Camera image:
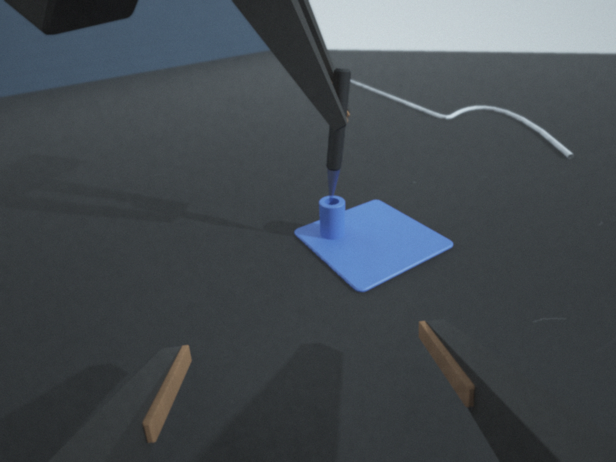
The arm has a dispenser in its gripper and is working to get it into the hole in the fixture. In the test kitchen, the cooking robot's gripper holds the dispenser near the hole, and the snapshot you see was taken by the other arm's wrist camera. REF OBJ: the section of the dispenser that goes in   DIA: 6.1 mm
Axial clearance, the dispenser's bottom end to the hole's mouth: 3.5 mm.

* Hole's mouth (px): [331, 201]
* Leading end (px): [330, 201]
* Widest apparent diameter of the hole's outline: 15 px
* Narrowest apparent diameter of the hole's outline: 7 px
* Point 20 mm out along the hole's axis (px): [331, 165]
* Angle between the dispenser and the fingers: 35 degrees
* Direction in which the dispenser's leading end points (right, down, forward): [-0.05, 0.86, 0.50]
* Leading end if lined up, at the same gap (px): [331, 195]
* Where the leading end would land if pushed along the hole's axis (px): [330, 207]
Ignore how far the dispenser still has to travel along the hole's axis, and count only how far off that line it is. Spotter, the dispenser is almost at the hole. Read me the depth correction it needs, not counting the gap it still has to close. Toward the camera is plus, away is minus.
-6.2 mm
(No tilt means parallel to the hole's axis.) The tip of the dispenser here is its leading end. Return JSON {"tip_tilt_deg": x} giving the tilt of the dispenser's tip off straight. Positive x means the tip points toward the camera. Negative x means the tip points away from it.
{"tip_tilt_deg": 3}
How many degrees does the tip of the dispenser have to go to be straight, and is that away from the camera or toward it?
3°, away from the camera
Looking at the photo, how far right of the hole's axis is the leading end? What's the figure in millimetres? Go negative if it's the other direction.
-0.6
